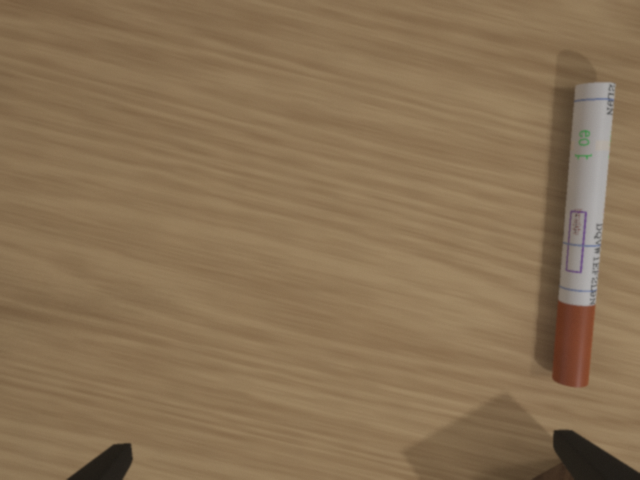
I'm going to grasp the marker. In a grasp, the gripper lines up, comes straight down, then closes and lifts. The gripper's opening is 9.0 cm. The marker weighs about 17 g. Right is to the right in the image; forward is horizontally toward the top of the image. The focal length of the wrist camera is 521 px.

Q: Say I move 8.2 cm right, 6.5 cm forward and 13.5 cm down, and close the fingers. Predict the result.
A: A finger catches its edge, and pushes it aside.

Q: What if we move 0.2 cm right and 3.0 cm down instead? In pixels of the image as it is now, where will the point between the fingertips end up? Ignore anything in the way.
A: (344, 386)

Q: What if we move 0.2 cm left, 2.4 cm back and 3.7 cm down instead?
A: (331, 451)

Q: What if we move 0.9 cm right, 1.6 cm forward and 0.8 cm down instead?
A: (381, 358)

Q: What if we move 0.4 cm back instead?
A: (340, 462)

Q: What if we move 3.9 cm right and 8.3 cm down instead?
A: (441, 324)

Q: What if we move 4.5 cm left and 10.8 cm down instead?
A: (228, 304)
